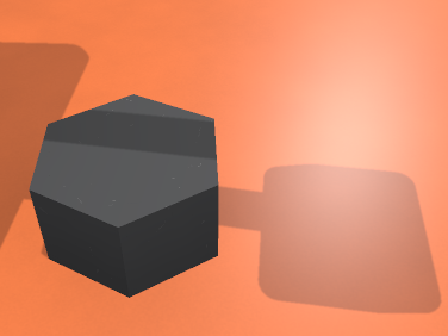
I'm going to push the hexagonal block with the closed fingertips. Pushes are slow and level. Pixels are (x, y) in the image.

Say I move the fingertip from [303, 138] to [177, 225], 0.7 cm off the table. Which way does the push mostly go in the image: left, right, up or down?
left

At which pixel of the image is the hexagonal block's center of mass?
[131, 188]

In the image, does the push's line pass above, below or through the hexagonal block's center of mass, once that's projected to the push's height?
Below it

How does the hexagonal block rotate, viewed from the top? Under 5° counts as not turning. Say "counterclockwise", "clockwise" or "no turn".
clockwise
